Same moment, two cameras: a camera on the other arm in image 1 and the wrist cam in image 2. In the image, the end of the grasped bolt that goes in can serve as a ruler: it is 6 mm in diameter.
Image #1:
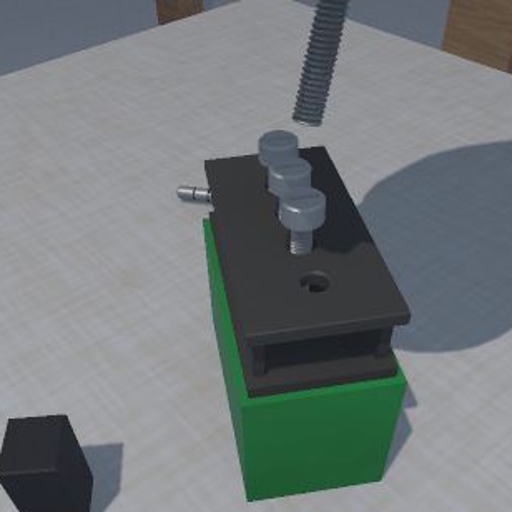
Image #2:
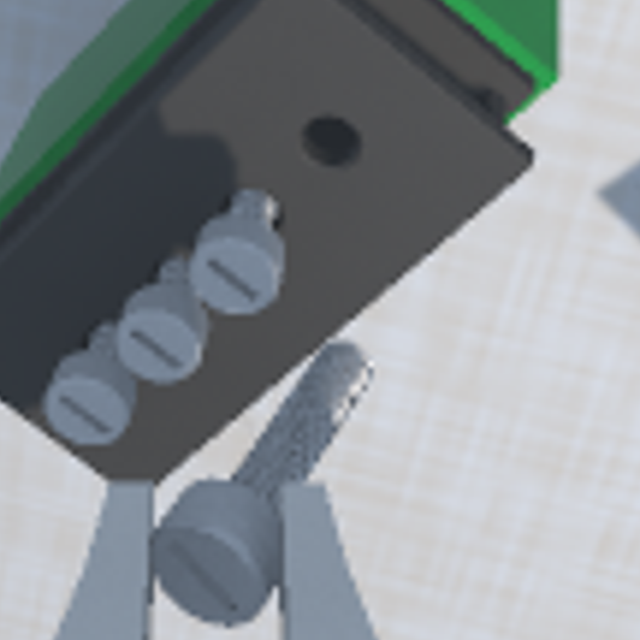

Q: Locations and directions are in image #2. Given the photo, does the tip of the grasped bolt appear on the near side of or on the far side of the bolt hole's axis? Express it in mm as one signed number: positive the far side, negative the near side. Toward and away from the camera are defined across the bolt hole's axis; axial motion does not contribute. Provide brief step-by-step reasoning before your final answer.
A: Image #2: tip at (346, 362), bolt hole at (329, 143)
Image #1: tip at (306, 122), bolt hole at (314, 281)
Let g be the gap along the axis, d the offset away from image #2's camera, and s the offset to the right in image #2
s ≈ 6.8 mm
In image #2 it looks 21.3 mm out along the axis: 0.53 g + 0.84 d - 0.03 s = 21.3
In image #1 it looks 29.3 mm out along the axis: 0.78 g + 0.42 d - 0.46 s = 29.3
Solving: g = 42.1 mm, d = -1.0 mm
Answer: -1.0

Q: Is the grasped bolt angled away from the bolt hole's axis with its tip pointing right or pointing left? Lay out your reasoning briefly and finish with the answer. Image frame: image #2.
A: Tip at (346, 362)
30 mm back along its center line: (216, 556)
If it were straight, that would be at (307, 587)
The difference has a component of 95.7 px left
At about 11.61 px/mm, that's 95.7 / 11.61 = 8.2 mm
Its rear end leans asin(8.2 / 30) = 16° that way, so its tip points right
Answer: Right

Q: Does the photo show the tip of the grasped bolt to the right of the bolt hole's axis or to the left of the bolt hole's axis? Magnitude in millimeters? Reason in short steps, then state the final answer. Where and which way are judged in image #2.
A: Tip at (346, 362), bolt hole at (329, 143)
Gap along the axis ≈ 42.2 mm
Pushed straight in, it lands at (384, 147)
Its miss has a component of 54.5 px right
Scale that way ≈ 7.97 px/mm
Offset = 54.5 / 7.97 = 6.8 mm
Answer: 6.8 mm right

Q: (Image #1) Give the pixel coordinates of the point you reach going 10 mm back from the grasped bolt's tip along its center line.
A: (319, 62)

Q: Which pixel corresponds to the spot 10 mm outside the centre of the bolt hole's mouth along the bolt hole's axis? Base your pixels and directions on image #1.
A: (317, 247)

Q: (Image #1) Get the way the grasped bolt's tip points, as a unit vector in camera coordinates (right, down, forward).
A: [-0.16, 0.76, 0.63]

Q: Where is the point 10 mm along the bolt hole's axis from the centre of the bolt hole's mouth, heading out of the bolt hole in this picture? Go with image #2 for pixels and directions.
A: (319, 187)

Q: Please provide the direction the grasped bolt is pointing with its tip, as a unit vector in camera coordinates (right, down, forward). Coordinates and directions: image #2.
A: [0.43, -0.35, 0.83]

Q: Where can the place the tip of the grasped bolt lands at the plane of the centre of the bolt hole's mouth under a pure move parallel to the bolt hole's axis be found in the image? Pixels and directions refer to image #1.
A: (298, 295)

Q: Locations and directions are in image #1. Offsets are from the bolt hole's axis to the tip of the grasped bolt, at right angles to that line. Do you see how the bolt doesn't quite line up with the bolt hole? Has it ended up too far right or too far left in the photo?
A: It's ended up too far left.

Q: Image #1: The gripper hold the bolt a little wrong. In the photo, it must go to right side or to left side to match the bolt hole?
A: Right side
